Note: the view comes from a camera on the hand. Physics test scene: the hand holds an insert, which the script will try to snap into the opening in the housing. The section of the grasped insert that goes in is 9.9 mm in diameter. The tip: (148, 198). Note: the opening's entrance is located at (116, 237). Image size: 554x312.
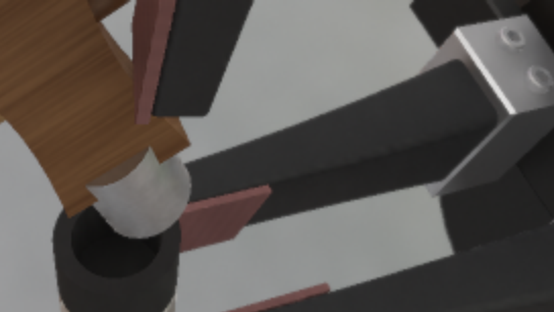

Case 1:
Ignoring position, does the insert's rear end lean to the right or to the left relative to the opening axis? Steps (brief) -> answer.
Tip at (148, 198)
30 mm back along its center line: (25, 33)
If it were straight, that would be at (154, 5)
The difference has a component of 129.9 px to the left
At about 11.74 px/mm, that's 129.9 / 11.74 = 11.1 mm
Its rear end leans asin(11.1 / 30) = 22° that way, so its tip points to the right
Final answer: Left
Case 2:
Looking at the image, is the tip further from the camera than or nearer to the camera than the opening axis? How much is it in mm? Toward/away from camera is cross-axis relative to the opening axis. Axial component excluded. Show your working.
Tip at (148, 198), opening at (116, 237)
Gap along the axis ≈ 8.6 mm
Pushed straight in, it lands at (147, 237)
Its miss has a component of 1.4 px nearer to the camera
Scale that way ≈ 7.68 px/mm
Offset = 1.4 / 7.68 = 0.2 mm
Final answer: 0.2 mm nearer
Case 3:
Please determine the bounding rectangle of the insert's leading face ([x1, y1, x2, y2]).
[108, 158, 190, 237]
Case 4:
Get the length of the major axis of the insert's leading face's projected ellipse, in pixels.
90
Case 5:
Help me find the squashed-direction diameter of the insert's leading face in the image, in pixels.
69
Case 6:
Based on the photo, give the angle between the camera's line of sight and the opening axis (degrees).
30
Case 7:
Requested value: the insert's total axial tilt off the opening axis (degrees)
22
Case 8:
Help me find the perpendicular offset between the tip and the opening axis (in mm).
3.6
